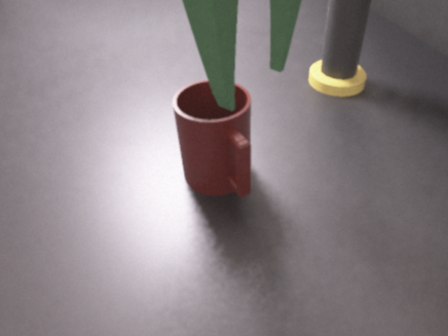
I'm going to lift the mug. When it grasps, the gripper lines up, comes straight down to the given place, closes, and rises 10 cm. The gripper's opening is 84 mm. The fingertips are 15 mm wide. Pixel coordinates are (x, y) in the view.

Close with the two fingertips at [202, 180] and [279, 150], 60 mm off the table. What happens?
It's held firmly, and lifts cleanly.
